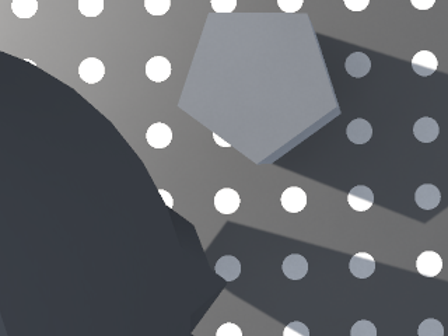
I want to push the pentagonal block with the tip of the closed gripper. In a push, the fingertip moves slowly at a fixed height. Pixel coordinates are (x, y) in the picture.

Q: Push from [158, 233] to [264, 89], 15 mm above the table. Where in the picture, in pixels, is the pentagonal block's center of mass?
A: [265, 85]

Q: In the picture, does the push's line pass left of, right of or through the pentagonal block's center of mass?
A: Through it

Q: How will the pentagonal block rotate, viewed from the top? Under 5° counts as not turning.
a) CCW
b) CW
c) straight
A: c
